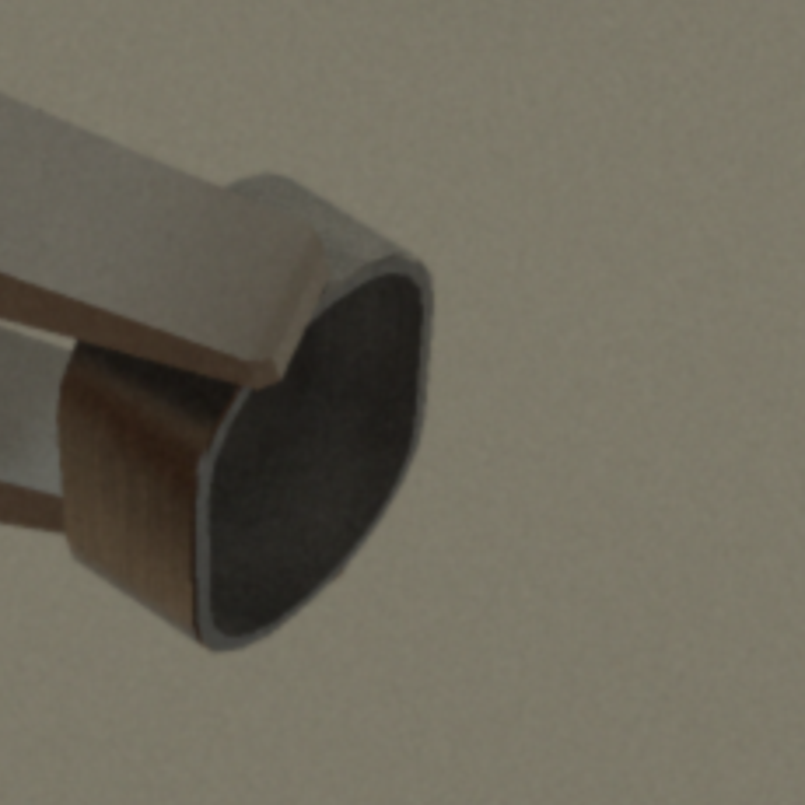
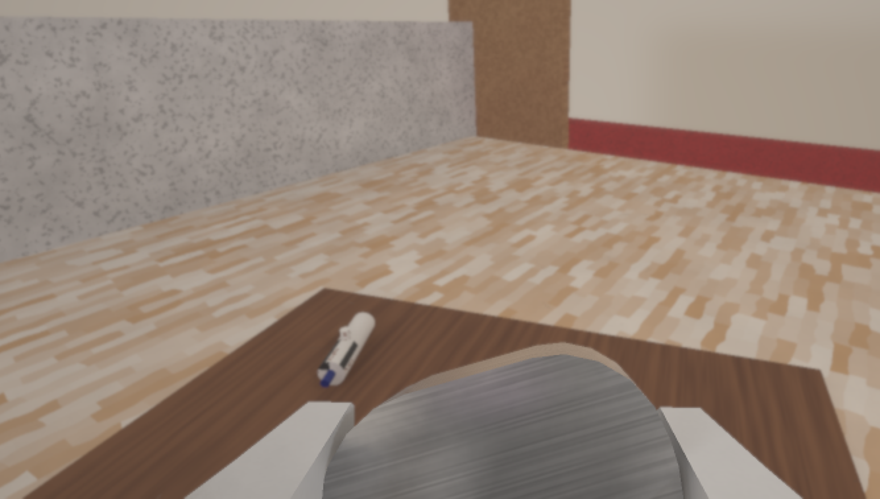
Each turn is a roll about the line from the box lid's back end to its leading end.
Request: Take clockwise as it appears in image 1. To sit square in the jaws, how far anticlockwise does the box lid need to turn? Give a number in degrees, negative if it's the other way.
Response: 17.0
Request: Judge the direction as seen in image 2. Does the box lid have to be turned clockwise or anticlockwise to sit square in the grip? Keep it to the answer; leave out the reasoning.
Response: clockwise
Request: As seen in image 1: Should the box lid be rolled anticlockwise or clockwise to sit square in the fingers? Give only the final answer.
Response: anticlockwise
